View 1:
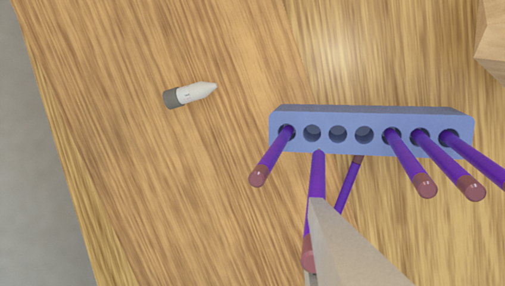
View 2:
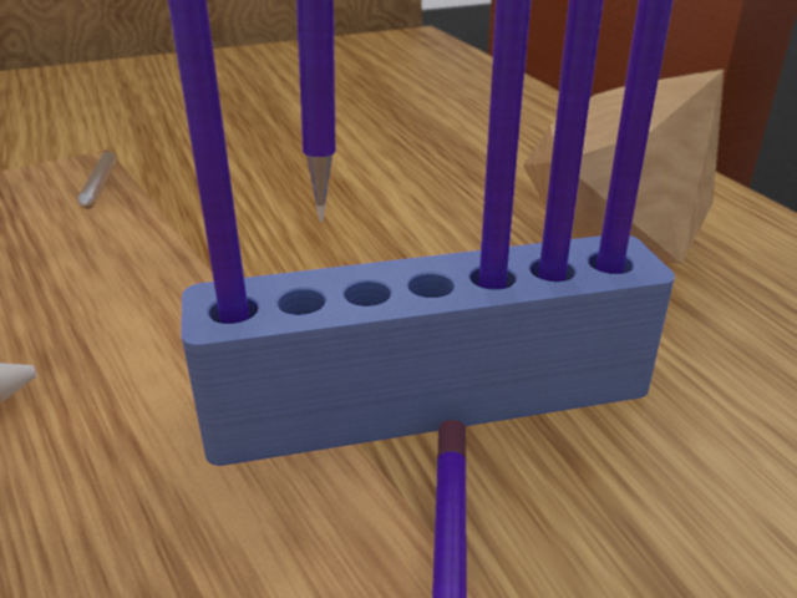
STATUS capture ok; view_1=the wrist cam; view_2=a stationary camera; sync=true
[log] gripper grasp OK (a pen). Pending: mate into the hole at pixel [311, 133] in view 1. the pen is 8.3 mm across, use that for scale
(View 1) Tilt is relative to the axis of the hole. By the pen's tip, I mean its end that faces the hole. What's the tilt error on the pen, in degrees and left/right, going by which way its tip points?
2° left
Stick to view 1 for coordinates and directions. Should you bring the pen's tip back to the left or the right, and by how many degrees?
The right, 2°
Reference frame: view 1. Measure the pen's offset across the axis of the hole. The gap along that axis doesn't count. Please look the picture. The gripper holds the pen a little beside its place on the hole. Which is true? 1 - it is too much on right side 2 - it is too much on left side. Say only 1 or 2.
1
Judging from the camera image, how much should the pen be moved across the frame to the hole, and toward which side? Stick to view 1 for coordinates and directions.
6.6 mm toward the left
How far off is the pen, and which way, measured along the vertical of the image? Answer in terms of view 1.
4.4 mm toward the bottom
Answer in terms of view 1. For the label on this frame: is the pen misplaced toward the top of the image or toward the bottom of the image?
Bottom
